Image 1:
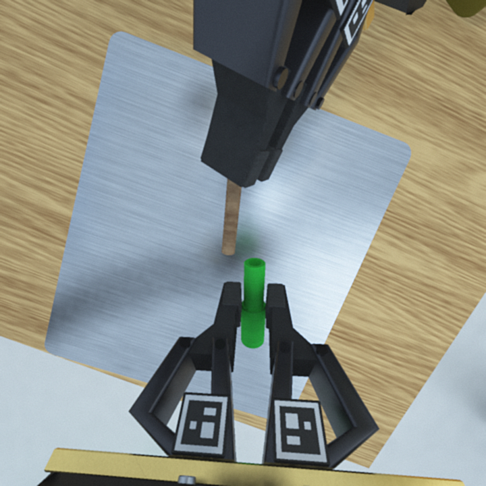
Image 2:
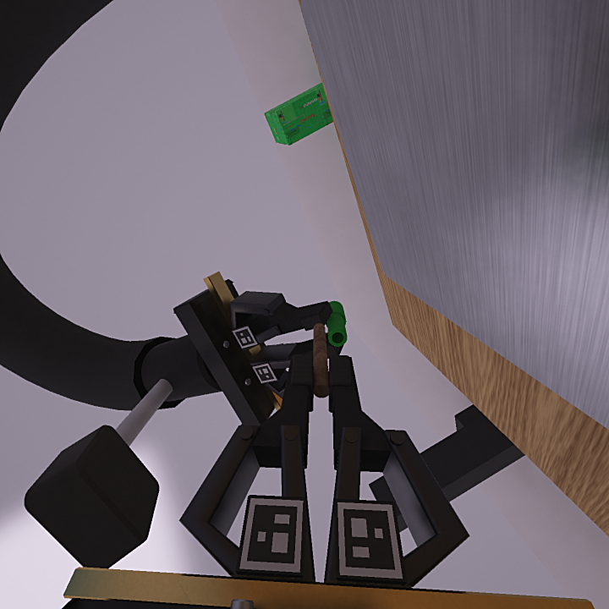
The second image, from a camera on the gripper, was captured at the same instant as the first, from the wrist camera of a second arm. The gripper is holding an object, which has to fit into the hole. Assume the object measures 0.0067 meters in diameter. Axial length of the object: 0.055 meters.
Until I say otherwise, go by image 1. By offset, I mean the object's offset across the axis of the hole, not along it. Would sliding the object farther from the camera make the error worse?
No

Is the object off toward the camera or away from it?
toward

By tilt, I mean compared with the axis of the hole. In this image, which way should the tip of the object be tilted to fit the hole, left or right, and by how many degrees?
Right, 6 degrees

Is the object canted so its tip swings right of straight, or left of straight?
Left

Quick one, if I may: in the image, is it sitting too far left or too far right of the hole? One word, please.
left

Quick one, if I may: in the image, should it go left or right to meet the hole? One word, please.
right
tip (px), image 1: [228, 251]
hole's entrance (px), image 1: [254, 262]
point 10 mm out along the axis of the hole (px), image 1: [255, 245]
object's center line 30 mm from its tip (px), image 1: [233, 192]
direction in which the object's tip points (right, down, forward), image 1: [-0.11, 0.90, 0.43]
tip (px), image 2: [319, 328]
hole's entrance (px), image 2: [337, 337]
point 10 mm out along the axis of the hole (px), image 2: [338, 344]
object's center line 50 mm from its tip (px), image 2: [321, 384]
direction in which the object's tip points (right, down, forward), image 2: [0.03, -0.39, 0.92]
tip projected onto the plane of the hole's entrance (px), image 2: [319, 322]
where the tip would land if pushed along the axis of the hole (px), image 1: [228, 267]
